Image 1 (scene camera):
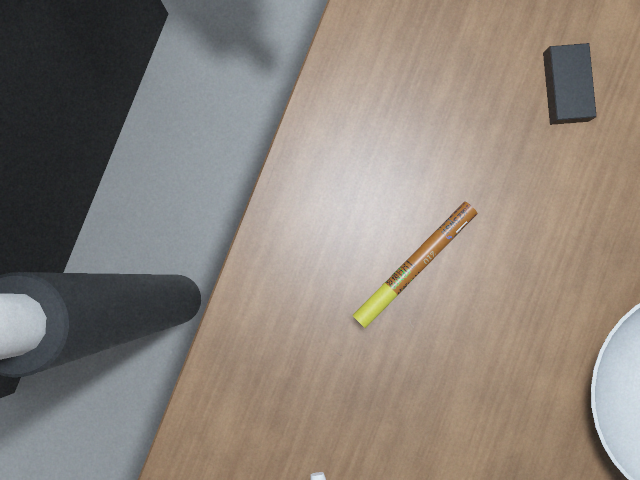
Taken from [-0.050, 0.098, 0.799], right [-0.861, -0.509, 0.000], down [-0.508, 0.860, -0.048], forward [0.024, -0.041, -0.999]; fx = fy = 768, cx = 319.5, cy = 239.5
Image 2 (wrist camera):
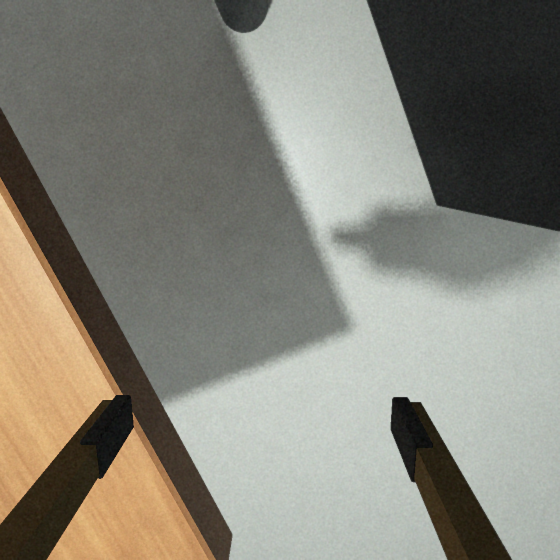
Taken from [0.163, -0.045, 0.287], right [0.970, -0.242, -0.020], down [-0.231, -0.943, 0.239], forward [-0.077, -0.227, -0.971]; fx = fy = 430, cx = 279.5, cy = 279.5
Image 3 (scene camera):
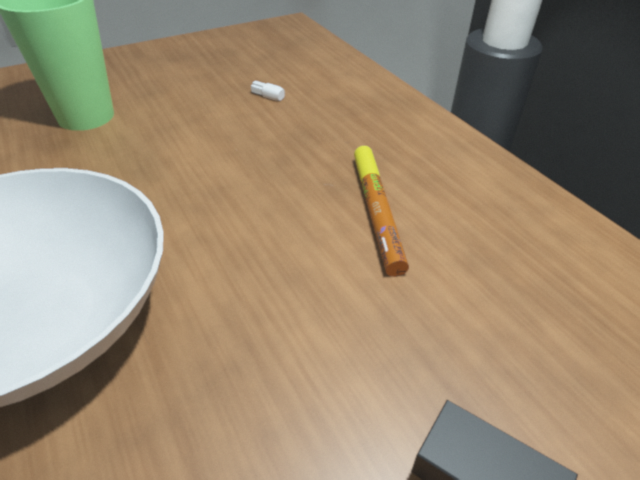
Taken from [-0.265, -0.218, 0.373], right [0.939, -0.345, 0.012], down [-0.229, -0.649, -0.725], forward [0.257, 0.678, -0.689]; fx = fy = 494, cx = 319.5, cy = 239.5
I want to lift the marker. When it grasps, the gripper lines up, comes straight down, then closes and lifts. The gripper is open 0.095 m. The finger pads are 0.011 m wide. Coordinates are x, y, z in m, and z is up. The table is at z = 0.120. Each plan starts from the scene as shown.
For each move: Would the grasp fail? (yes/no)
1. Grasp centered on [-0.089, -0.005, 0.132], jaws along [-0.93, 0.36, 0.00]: yes
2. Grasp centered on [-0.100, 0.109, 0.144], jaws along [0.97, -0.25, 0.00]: yes
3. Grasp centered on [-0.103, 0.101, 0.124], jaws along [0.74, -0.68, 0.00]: no
